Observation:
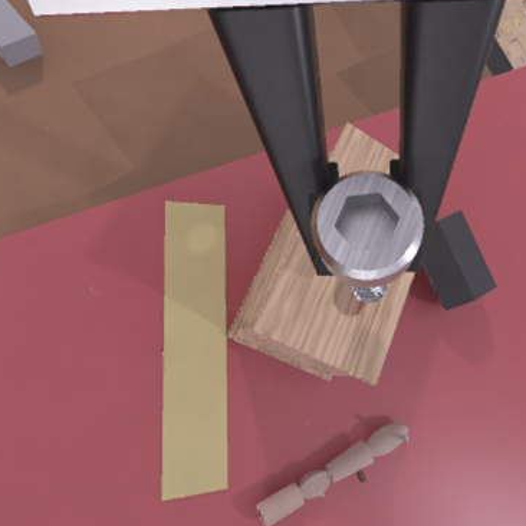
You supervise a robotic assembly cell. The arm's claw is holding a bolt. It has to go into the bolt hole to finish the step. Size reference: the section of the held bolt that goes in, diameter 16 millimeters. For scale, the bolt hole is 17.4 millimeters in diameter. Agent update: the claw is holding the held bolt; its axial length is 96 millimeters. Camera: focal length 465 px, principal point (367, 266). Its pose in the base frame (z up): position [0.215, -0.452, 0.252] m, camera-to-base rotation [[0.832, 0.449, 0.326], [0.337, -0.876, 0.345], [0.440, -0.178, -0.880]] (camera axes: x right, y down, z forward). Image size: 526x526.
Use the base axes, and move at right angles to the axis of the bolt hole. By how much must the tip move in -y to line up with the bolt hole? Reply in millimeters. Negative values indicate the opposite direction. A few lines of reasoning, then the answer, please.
Move down in the image ≈ 2.8 mm, along [0.66, -0.75, 0.00]
Move away from the camera ≈ -0.5 mm, along [0.75, 0.66, 0.00]
y: 2.8 × -0.75 + -0.5 × 0.66 = -2.4 mm
Answer: 2.4
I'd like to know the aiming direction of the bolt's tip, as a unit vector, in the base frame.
[0.41, 0.19, -0.89]
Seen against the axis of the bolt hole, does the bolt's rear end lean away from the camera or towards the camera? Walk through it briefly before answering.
Tip at (369, 284)
50 mm back along its center line: (368, 261)
If it were straight, that would be at (438, 262)
The difference has a component of 57.1 px towards the camera
At about 2.65 px/mm, that's 57.1 / 2.65 = 21.5 mm
Its rear end leans asin(21.5 / 50) = 25° that way, so its tip points away from the camera
Answer: towards
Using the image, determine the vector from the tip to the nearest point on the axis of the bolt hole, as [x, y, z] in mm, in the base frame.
[1.4, -2.4, 0.0]
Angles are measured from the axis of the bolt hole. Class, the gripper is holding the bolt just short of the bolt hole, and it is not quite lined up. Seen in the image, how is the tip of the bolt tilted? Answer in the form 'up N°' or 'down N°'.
down 7°
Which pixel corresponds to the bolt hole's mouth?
(351, 296)
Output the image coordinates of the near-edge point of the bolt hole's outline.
(335, 301)
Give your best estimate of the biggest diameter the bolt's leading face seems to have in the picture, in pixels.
34
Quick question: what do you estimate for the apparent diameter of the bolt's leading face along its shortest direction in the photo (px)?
34
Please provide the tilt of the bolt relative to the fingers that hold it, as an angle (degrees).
40
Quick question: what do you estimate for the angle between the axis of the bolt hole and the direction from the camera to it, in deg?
25
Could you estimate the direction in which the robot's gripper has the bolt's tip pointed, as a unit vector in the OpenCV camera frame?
[0.01, 0.18, 0.98]
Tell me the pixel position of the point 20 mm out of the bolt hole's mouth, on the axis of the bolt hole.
(371, 290)
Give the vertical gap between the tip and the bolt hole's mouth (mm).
18.7
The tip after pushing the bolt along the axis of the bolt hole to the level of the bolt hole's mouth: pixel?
(351, 290)
